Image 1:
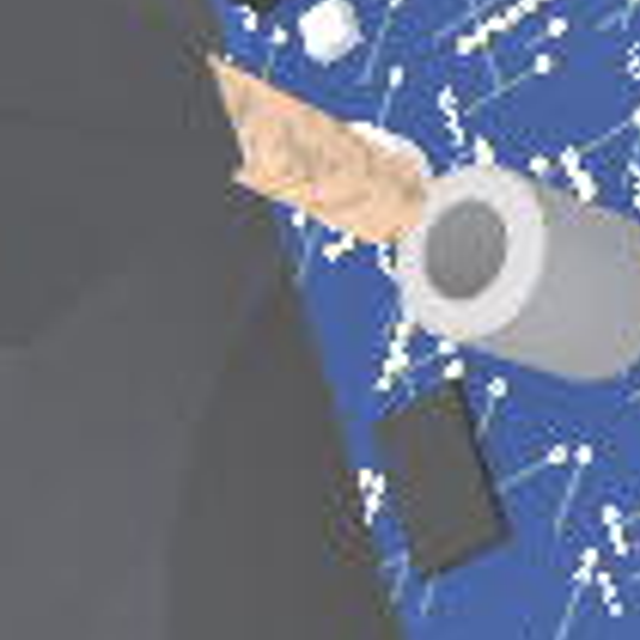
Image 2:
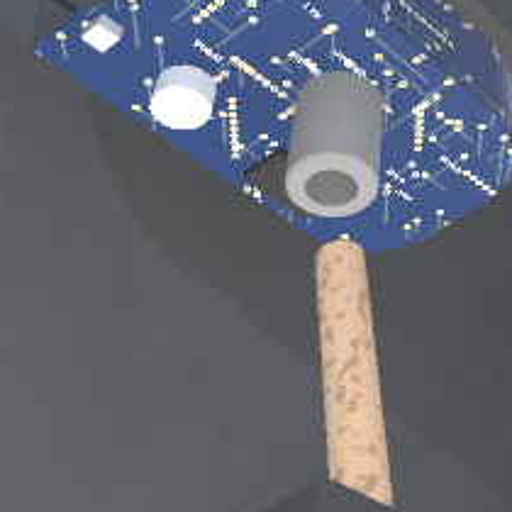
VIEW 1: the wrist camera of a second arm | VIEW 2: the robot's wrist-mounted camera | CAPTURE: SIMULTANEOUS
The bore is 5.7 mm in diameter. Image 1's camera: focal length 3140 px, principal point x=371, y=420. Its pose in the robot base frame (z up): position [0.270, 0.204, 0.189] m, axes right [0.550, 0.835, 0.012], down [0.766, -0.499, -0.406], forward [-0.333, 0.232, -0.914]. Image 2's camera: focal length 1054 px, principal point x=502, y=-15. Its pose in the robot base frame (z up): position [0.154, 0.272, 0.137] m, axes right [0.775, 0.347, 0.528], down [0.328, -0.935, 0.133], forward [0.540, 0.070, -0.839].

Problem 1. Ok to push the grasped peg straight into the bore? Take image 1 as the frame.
No. Tilt the grasped peg's back end 3° down in the image and 8° farther from the camera, pivoting on its tip. Move the grasped peg 1.1 mm down in the image and 1.6 mm farther from the camera. Then slide it straight in.
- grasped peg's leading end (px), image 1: x=384, y=198
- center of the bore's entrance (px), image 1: x=464, y=249
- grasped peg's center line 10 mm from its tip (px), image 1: x=289, y=151
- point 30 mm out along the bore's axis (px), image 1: x=102, y=118
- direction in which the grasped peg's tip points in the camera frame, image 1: [0.47, 0.17, 0.86]
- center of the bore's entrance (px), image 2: x=331, y=188
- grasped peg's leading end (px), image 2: x=339, y=257
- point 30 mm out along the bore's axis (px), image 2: x=304, y=455
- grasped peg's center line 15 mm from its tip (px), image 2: x=351, y=387
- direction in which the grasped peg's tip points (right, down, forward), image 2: [-0.19, -0.56, 0.81]
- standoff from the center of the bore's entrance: 10.0 mm
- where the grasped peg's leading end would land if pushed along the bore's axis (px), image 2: x=346, y=181
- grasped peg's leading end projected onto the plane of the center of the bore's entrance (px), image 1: x=493, y=239
